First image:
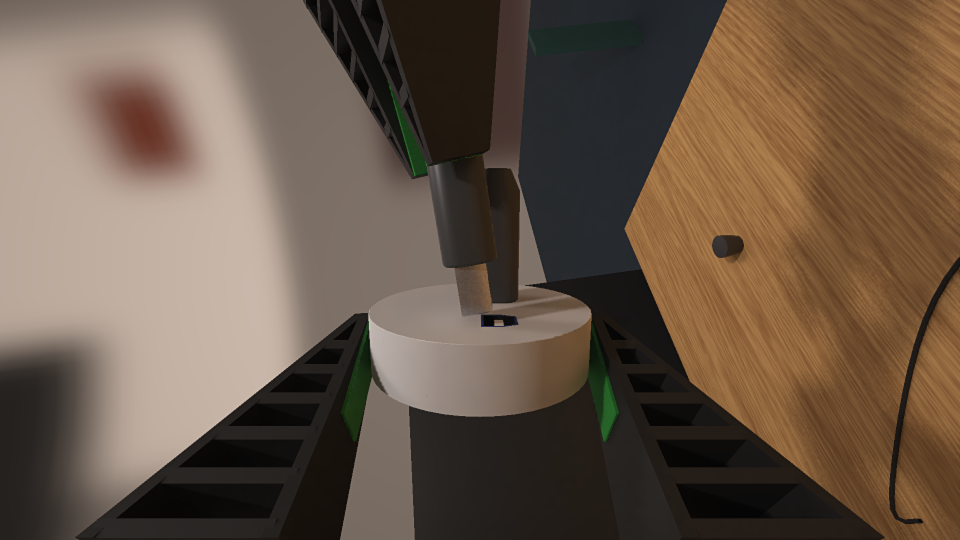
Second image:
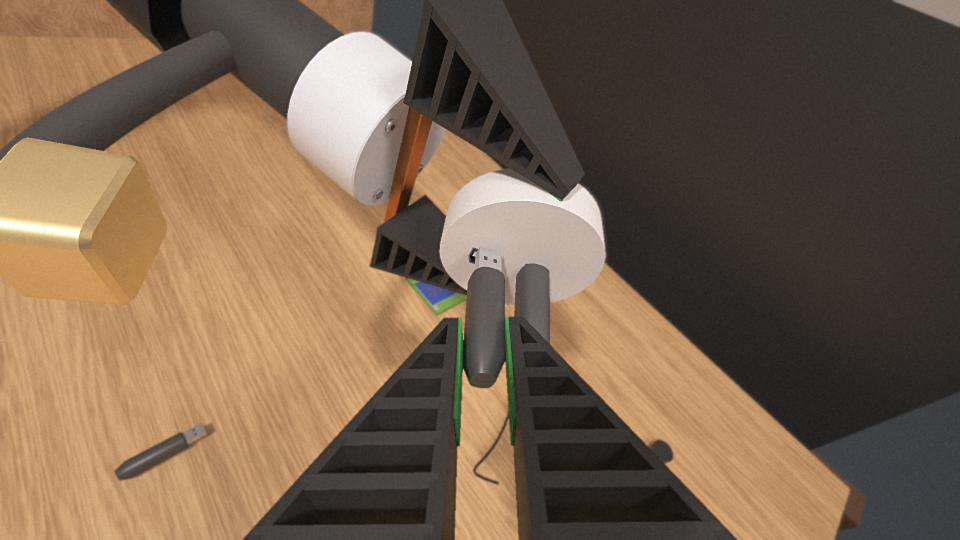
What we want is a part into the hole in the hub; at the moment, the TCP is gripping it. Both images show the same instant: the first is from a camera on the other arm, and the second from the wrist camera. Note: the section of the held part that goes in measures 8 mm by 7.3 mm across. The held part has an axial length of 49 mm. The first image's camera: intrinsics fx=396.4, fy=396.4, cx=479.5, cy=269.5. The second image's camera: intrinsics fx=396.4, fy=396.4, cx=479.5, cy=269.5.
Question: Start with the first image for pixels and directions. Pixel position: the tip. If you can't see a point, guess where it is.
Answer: [477, 310]
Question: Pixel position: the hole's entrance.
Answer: [499, 320]
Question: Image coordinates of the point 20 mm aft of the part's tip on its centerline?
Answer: [465, 229]
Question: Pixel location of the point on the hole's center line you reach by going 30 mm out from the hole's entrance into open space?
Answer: [500, 195]
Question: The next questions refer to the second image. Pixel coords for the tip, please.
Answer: [486, 255]
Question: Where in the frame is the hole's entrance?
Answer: [481, 258]
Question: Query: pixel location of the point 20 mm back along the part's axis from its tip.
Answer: [485, 297]
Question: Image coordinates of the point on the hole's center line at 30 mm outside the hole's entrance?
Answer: [472, 329]
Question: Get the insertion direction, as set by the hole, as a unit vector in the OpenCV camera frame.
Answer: [0.10, -0.79, 0.60]
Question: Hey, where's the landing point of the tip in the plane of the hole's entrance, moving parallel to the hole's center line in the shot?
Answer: [487, 250]
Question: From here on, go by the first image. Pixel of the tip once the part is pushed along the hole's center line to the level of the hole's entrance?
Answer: [477, 319]
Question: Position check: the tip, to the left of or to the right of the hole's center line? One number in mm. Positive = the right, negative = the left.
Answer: -5.2
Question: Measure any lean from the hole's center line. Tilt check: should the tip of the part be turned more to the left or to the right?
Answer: left
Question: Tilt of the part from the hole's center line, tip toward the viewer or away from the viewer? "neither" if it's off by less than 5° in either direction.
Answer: neither
